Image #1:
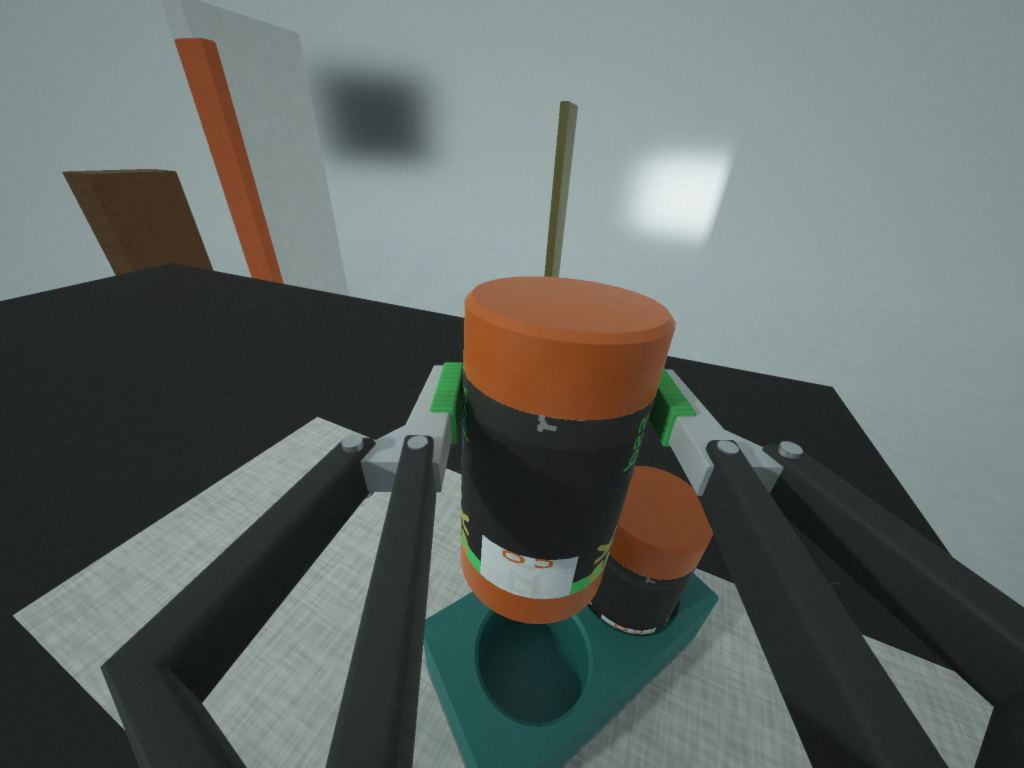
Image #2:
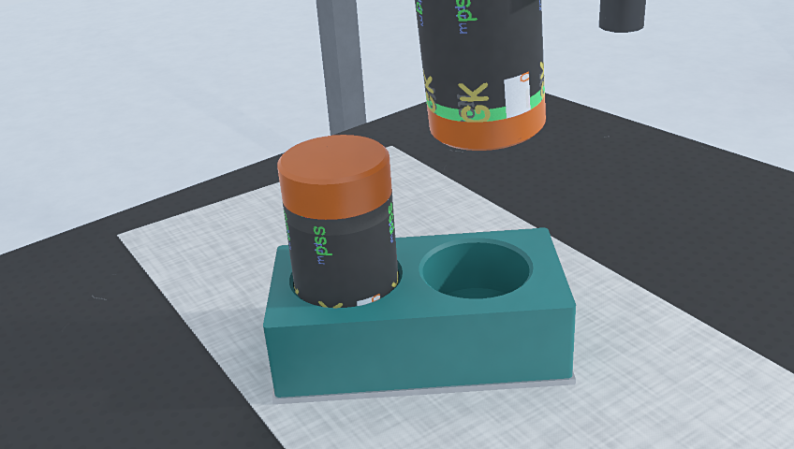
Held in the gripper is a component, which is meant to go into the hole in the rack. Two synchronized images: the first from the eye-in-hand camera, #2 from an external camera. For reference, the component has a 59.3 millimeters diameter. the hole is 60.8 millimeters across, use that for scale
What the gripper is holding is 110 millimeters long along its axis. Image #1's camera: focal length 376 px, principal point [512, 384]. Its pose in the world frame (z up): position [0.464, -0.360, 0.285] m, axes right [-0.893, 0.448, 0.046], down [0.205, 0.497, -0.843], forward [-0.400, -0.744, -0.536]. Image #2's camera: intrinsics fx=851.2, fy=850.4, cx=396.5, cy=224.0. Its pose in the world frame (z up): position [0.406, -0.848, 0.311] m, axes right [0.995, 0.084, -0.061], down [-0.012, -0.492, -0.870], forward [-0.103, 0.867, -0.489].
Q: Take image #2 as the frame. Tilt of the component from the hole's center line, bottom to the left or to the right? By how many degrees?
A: right, 3.5°

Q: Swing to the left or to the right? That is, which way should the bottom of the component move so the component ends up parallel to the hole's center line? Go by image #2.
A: left

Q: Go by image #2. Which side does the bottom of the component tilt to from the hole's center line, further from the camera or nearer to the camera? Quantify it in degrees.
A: further, 3.1°

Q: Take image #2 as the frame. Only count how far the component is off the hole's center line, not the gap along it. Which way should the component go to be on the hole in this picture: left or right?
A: left

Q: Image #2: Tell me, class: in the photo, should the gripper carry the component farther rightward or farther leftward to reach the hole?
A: It should carry it farther leftward.

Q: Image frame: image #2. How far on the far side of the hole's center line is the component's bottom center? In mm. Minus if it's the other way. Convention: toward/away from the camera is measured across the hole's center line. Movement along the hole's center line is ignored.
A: -3.2

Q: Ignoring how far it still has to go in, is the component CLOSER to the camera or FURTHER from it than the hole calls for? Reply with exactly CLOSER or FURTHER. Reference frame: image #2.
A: CLOSER

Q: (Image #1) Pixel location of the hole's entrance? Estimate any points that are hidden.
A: [533, 650]

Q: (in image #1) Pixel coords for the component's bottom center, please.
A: [530, 554]

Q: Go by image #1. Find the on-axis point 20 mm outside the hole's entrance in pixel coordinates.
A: [536, 632]

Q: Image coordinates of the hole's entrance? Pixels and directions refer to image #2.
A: [475, 266]

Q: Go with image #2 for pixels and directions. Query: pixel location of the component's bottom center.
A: [487, 125]

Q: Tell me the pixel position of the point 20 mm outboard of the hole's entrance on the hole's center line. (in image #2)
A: [475, 236]

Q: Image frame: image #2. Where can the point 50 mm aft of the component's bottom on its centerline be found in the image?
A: [480, 32]

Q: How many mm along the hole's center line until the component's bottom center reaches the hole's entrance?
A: 88.0 mm

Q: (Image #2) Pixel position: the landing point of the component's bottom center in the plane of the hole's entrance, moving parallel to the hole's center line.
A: [488, 269]

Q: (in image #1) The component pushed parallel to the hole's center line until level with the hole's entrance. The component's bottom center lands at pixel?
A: [519, 650]

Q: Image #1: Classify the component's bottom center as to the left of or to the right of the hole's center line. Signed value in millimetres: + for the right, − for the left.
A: -7.7

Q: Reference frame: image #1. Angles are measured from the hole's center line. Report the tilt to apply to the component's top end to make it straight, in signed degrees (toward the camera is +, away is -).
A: +4.6°

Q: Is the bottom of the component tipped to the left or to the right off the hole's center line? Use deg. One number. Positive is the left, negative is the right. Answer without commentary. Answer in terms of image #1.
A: 0.8
